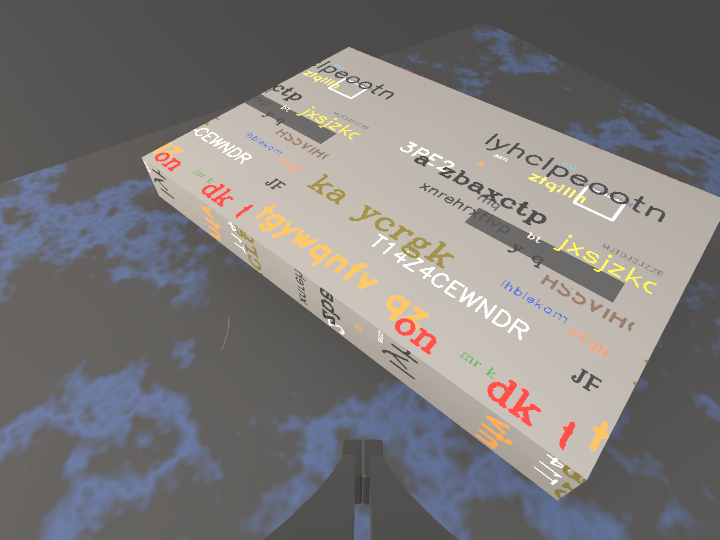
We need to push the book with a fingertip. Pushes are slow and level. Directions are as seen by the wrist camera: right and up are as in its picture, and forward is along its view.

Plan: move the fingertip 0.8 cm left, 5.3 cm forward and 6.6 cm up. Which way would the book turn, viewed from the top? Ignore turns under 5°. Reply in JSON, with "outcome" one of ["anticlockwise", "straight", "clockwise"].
{"outcome": "clockwise"}
